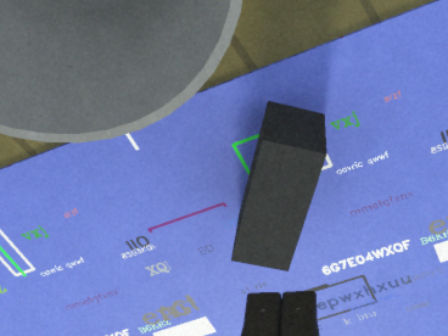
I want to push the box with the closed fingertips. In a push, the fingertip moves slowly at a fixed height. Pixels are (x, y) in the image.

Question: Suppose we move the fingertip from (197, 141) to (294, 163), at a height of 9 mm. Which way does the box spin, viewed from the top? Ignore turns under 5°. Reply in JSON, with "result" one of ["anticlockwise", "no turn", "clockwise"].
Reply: {"result": "clockwise"}

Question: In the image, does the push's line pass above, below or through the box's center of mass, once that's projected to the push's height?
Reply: Above it

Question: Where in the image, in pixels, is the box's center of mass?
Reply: (278, 186)

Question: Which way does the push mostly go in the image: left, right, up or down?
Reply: right
